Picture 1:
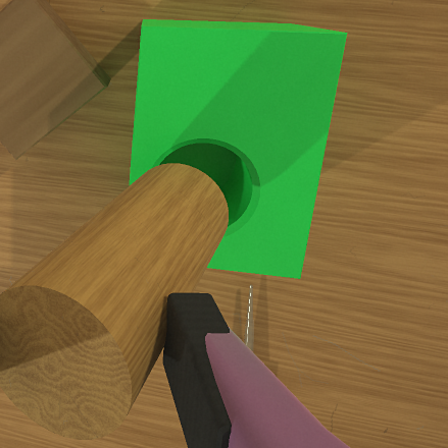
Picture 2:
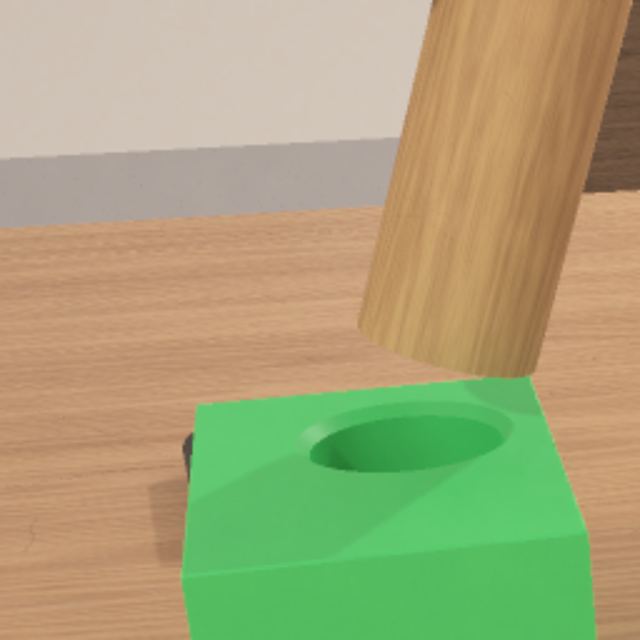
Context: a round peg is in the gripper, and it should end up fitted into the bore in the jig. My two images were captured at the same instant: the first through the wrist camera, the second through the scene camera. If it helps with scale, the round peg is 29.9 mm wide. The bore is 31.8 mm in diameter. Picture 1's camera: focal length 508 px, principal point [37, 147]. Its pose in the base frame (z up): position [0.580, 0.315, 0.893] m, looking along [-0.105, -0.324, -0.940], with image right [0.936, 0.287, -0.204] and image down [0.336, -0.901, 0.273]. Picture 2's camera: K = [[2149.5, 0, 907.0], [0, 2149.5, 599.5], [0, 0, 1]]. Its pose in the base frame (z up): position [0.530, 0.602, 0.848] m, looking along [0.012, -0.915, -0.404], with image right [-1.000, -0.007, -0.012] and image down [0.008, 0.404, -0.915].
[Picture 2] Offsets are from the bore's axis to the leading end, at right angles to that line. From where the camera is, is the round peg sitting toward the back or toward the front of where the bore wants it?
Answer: back
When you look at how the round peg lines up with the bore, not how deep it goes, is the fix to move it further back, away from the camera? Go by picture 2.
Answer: No
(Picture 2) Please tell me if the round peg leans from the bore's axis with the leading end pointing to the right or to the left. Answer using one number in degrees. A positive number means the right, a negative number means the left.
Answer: -19
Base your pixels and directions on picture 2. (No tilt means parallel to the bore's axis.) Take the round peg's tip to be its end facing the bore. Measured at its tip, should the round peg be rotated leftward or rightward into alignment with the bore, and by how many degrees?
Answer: Rightward, 19°
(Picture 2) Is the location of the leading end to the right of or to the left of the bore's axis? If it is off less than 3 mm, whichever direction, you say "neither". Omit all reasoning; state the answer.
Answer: Right
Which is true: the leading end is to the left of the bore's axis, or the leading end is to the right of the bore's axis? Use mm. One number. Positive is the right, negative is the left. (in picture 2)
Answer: 8.3
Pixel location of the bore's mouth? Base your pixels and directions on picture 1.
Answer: [201, 191]
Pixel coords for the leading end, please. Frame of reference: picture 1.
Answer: [177, 210]
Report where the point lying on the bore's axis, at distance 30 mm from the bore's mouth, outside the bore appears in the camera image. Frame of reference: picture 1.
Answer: [212, 230]
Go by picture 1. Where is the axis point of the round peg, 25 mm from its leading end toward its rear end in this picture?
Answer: [150, 242]
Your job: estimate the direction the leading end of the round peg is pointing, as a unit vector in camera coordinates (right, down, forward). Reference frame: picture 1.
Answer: [0.51, -0.24, 0.83]
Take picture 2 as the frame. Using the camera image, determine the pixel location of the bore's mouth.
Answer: [405, 435]
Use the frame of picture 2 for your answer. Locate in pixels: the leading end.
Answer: [447, 345]
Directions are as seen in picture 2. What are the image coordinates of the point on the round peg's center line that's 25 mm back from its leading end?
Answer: [483, 200]
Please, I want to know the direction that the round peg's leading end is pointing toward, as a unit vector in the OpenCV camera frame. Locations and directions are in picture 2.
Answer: [-0.30, 0.91, 0.30]
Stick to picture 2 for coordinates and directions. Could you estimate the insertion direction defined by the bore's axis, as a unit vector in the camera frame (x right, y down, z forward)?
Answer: [0.01, 0.91, 0.40]
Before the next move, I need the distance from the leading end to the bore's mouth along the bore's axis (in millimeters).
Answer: 14.2
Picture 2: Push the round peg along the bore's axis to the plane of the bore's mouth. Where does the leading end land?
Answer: [455, 426]
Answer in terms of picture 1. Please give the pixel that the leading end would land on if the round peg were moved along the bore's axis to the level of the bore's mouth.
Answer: [175, 193]
